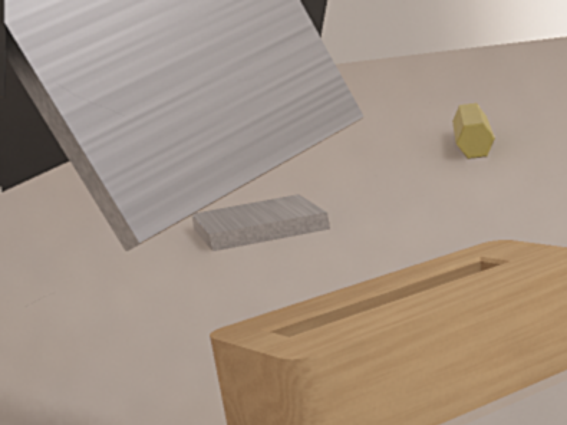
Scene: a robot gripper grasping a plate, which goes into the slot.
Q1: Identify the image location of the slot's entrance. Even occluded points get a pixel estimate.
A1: (392, 293)
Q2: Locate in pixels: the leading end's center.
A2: (251, 181)
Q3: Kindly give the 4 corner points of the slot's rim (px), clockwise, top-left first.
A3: (265, 328), (479, 257), (506, 261), (290, 335)
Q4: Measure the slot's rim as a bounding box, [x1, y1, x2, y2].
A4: [265, 257, 506, 335]
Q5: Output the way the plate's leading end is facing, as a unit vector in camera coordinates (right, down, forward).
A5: [0.48, 0.85, 0.20]
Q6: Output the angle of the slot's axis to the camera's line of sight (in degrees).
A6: 75°
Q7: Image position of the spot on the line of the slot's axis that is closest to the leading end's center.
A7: (373, 158)
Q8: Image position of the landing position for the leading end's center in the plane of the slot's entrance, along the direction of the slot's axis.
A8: (275, 320)
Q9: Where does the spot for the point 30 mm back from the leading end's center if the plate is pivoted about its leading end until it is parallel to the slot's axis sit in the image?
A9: (219, 0)
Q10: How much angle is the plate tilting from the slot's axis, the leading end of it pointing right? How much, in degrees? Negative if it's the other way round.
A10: 21
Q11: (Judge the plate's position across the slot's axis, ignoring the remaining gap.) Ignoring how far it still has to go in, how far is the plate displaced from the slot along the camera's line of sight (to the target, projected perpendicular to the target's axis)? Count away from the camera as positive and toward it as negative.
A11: -6 mm
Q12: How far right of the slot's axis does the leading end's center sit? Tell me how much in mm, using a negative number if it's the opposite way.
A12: -22
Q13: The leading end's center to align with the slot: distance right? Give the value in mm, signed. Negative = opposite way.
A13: 22
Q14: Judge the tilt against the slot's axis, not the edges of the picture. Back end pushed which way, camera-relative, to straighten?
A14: Toward the camera.
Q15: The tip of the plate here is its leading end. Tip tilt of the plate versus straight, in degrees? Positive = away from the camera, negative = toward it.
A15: -8°
